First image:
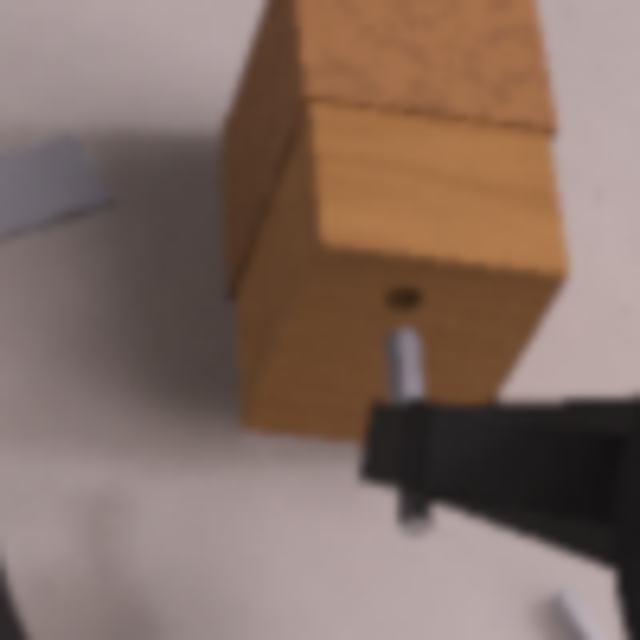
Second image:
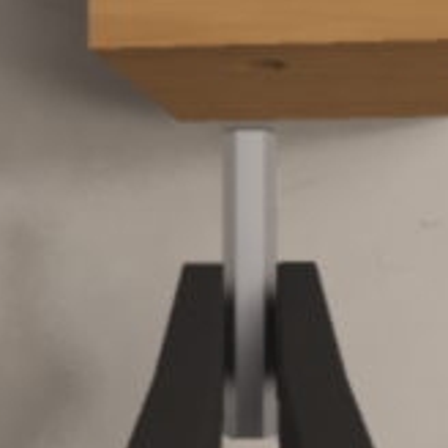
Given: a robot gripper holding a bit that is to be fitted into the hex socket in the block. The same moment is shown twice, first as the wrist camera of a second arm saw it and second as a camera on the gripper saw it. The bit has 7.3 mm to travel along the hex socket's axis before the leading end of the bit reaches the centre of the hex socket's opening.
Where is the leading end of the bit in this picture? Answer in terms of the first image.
(401, 337)
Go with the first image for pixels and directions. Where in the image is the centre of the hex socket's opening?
(402, 300)
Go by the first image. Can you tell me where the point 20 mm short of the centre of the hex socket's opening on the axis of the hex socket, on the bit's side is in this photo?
(412, 407)
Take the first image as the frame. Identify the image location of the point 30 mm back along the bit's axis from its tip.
(414, 505)
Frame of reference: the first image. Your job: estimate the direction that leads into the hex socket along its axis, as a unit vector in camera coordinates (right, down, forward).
[0.08, -0.83, 0.55]
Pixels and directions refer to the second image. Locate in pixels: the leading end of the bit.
(249, 130)
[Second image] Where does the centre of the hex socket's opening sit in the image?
(257, 65)
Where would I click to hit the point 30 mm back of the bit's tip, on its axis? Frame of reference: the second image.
(250, 400)
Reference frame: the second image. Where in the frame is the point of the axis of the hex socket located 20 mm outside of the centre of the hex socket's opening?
(258, 244)
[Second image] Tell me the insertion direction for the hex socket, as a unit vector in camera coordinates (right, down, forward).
[0.00, -1.00, 0.05]
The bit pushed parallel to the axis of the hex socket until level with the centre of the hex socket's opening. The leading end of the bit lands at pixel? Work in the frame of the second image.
(249, 65)
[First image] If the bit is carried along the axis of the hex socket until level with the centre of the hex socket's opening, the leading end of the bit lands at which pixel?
(397, 299)
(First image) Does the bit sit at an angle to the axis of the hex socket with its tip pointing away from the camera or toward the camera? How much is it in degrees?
0°
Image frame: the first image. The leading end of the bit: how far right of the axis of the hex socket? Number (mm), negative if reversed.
-1
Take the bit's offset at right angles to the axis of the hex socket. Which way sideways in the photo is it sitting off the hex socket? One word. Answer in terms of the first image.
left
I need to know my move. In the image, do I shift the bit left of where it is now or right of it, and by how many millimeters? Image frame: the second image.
Right of it, 1 mm
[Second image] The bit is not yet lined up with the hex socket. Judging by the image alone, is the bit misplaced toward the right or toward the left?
Toward the left
